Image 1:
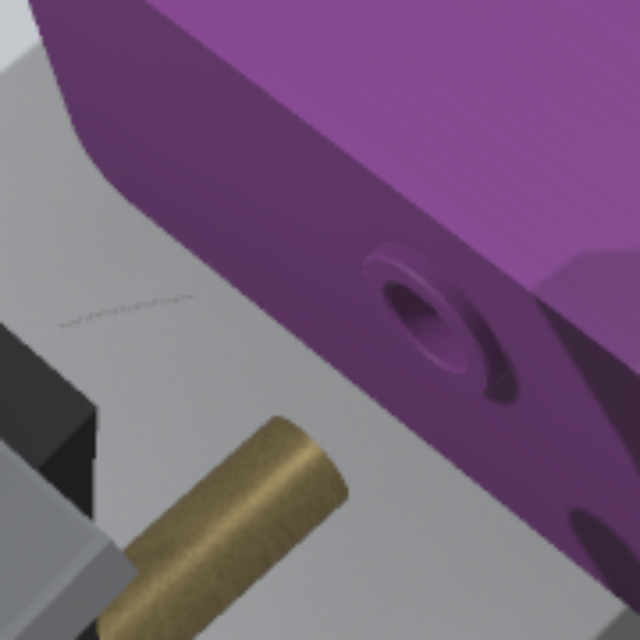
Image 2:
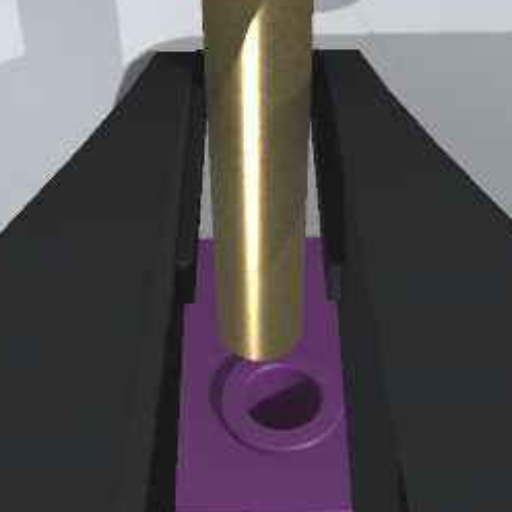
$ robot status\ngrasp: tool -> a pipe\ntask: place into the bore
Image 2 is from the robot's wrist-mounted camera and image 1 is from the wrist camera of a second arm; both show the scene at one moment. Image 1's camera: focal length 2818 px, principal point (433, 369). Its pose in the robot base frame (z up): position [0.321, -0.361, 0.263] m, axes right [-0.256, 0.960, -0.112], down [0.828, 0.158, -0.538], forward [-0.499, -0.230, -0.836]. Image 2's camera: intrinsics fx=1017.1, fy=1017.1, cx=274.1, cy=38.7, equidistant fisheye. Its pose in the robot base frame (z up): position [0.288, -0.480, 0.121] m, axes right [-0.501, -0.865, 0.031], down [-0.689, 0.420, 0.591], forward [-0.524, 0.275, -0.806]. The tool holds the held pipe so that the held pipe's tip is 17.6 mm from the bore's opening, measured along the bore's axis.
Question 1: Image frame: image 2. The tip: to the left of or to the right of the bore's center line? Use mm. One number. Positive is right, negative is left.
-2.9

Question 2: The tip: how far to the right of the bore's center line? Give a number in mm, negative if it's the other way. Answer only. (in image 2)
-2.9

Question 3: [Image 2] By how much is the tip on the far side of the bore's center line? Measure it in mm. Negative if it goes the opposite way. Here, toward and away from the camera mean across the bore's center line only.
-1.4

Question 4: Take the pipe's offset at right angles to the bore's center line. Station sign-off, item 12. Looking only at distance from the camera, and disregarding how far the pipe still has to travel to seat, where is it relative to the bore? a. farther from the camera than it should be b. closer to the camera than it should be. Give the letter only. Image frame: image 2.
b

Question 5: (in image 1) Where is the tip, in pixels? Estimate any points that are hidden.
(310, 458)

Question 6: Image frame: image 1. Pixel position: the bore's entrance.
(424, 328)

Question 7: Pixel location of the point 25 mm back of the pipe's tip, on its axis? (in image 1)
(108, 639)

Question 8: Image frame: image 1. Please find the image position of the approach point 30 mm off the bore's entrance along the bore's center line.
(192, 535)

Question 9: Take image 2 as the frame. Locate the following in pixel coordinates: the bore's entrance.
(282, 396)

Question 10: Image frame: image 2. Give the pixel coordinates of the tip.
(260, 326)

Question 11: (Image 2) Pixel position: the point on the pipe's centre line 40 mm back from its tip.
(258, 70)

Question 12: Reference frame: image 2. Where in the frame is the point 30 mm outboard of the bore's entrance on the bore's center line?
(284, 251)

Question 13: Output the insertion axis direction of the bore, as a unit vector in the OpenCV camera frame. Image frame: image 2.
[0.00, 0.81, 0.59]

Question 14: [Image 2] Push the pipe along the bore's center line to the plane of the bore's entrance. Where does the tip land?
(261, 404)

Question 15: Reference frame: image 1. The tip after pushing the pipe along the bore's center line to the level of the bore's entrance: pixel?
(444, 337)

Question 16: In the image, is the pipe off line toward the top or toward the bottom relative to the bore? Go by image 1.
Toward the bottom

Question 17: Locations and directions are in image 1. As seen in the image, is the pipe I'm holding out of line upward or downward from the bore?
downward
